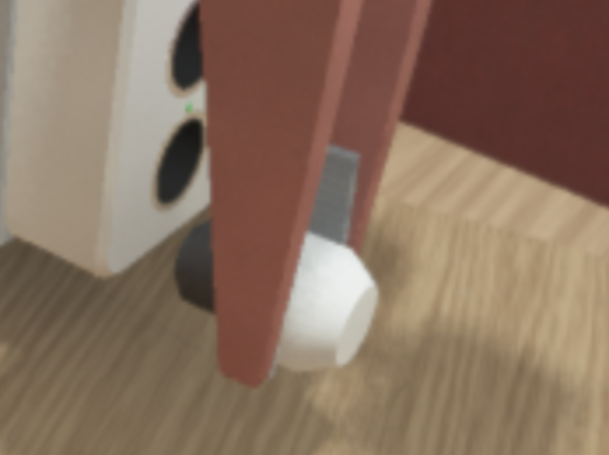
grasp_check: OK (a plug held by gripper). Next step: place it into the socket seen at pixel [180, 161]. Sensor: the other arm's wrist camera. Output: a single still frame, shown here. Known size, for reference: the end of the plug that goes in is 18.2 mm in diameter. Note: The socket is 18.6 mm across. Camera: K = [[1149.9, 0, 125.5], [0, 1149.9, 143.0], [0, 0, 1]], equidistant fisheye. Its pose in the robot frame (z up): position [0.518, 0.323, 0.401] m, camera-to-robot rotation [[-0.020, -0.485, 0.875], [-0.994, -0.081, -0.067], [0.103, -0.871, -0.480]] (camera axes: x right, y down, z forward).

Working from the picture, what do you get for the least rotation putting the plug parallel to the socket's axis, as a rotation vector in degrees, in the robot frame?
[2, -1, 2]

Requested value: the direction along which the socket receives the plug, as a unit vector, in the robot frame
[0.58, 0.82, 0.00]

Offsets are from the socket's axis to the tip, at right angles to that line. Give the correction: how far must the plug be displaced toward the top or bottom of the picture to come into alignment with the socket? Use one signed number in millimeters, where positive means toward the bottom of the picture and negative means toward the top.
-15.9 mm

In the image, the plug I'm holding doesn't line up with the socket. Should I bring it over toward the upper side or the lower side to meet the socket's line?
upper

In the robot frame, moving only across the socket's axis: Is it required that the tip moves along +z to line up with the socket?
Yes

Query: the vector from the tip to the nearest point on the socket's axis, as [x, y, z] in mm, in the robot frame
[7.1, -5.0, 13.3]

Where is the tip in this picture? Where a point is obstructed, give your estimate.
(192, 253)

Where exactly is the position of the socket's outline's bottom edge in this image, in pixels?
(161, 204)

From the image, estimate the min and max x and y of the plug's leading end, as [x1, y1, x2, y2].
[173, 223, 209, 283]

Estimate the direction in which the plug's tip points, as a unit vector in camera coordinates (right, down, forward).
[-0.81, -0.32, 0.49]

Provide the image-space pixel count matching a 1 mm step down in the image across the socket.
5.0

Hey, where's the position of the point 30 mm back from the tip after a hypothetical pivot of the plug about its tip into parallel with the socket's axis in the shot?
(327, 315)

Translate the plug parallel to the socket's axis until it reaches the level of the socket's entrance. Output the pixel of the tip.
(149, 234)
